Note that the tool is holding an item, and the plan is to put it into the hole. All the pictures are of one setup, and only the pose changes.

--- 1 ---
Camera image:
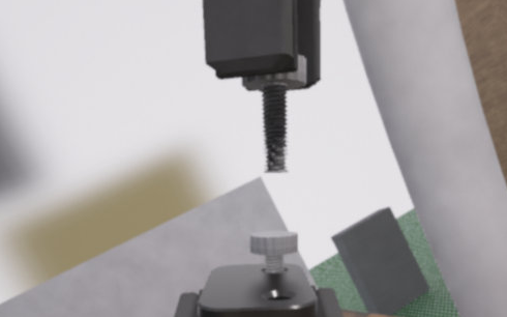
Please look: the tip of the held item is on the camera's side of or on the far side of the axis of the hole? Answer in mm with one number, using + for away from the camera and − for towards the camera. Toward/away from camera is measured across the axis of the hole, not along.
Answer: 0
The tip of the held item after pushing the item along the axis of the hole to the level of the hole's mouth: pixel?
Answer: (279, 295)
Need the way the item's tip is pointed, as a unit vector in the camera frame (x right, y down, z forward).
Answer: [0.03, 0.99, 0.17]

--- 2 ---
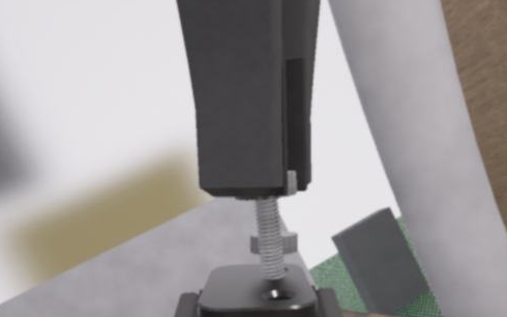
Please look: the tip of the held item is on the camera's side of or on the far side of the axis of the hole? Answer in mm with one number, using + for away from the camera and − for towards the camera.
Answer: 0
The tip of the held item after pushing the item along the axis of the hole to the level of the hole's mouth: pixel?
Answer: (273, 294)
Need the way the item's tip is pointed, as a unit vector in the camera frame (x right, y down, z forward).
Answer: [0.09, 0.97, 0.21]

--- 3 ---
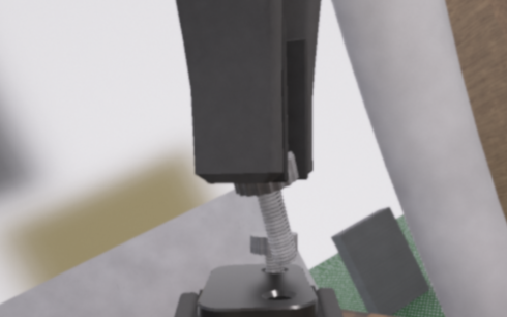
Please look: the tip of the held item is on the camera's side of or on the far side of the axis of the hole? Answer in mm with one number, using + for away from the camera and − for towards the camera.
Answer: 2
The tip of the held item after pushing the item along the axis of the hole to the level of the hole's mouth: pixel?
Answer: (286, 293)
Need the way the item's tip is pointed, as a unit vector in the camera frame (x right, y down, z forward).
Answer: [0.23, 0.88, 0.42]

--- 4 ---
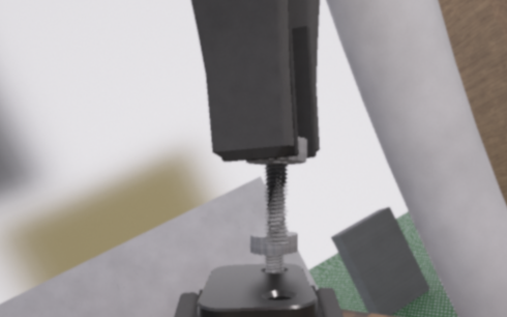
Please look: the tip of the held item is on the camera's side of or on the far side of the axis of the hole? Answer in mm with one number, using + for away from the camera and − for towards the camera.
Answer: 2
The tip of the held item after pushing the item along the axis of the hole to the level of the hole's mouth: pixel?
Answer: (277, 293)
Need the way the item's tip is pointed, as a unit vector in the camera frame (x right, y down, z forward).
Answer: [0.01, 1.00, 0.09]

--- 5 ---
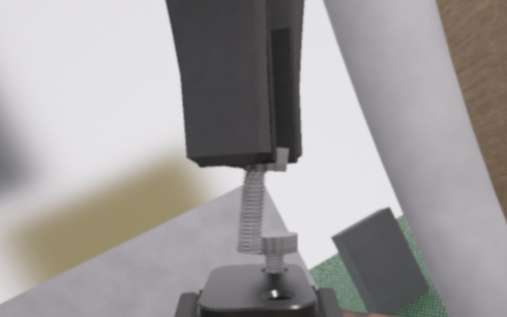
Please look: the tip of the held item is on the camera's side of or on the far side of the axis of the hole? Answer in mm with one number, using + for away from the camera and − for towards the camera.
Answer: 0
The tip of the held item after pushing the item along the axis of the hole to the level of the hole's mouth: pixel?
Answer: (250, 295)
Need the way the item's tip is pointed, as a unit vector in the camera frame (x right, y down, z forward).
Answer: [-0.09, 0.98, 0.20]

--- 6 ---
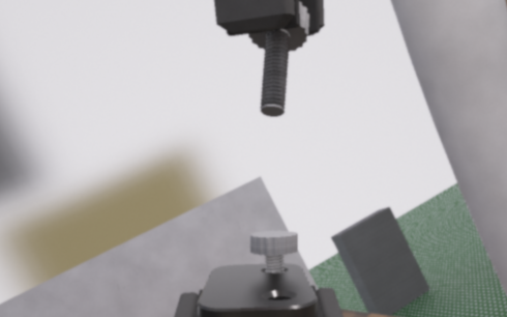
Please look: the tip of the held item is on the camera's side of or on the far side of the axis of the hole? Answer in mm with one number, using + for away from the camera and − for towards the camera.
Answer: 4
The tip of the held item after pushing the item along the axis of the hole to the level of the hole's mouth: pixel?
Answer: (277, 291)
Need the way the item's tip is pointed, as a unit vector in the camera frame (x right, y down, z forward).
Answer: [-0.07, 0.99, -0.15]

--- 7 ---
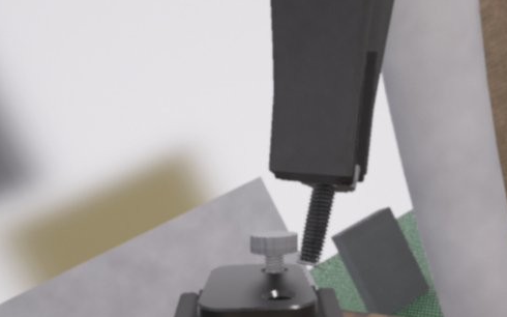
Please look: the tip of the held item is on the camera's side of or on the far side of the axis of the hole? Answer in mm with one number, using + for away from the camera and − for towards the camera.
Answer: -2
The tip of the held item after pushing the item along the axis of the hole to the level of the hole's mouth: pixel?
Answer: (308, 297)
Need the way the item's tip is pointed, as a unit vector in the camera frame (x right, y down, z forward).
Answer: [-0.21, 0.98, -0.06]

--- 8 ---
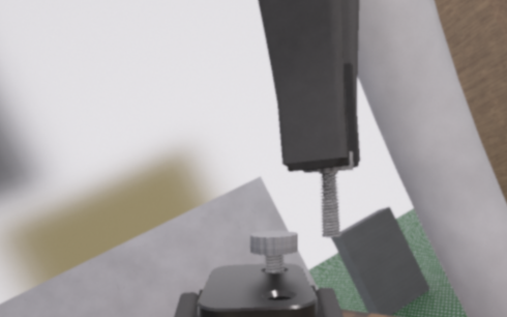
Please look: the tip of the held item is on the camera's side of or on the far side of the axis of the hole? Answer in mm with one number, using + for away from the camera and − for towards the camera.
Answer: 31
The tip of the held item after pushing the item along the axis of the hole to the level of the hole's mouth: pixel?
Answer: (331, 267)
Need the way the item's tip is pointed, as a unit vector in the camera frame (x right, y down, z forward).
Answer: [0.06, 0.99, 0.15]
